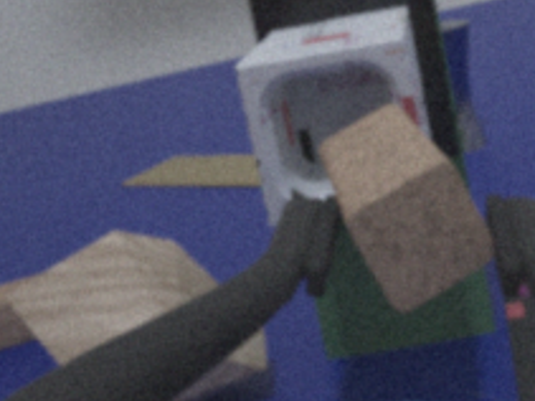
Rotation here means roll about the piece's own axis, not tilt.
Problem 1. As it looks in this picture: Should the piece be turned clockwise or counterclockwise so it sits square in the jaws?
Clockwise
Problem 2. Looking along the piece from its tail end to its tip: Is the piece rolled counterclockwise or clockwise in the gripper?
Counterclockwise
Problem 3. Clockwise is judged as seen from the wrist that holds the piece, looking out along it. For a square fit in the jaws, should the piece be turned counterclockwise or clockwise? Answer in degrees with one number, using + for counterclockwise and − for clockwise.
-28
